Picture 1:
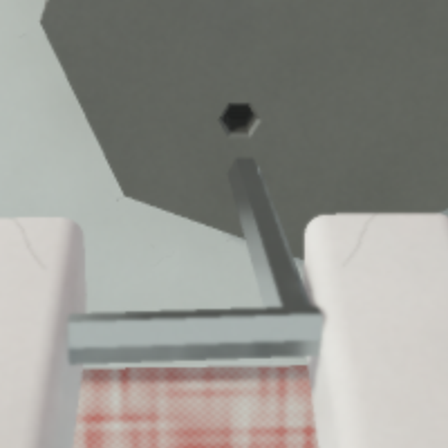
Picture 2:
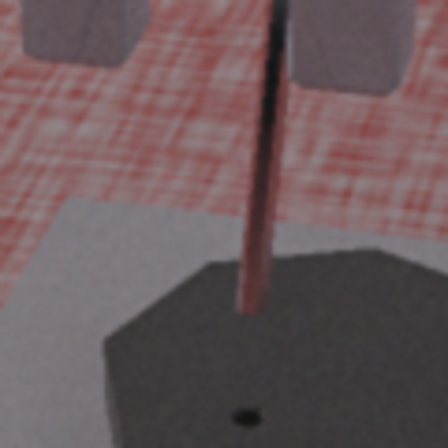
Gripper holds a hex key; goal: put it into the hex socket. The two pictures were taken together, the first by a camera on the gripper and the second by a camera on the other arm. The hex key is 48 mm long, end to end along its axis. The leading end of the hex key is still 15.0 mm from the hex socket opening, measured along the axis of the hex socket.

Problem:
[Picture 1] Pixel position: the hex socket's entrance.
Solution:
[239, 120]
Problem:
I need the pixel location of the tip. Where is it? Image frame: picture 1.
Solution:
[244, 172]
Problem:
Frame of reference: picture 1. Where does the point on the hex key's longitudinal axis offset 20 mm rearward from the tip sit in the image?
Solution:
[262, 227]
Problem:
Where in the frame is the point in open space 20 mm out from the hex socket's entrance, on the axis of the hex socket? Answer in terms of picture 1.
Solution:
[245, 201]
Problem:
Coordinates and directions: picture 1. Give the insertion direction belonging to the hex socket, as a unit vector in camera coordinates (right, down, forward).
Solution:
[-0.03, -0.33, 0.94]
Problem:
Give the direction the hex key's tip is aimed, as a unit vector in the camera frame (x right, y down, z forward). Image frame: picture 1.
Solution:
[-0.07, -0.13, 0.99]
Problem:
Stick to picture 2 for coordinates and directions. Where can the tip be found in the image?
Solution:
[250, 311]
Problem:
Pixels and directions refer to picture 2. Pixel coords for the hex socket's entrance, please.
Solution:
[248, 416]
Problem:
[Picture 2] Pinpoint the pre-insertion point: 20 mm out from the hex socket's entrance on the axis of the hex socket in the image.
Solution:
[249, 278]
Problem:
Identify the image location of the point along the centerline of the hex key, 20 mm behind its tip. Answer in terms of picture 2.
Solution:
[267, 148]
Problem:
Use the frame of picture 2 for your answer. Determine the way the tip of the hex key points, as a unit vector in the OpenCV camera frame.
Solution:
[-0.07, 0.88, 0.46]
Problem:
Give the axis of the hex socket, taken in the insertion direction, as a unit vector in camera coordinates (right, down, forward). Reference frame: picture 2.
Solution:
[0.02, 0.79, 0.62]
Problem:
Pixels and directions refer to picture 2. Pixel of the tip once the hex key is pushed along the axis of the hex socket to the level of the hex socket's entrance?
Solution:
[249, 413]
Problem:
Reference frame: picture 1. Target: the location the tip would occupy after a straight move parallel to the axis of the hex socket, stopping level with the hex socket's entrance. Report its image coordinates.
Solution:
[239, 114]
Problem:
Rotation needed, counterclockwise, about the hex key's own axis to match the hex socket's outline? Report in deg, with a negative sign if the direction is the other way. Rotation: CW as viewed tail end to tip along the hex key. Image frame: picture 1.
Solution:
0
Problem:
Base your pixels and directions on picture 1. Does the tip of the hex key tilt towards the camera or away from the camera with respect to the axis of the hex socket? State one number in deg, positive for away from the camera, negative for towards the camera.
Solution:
11
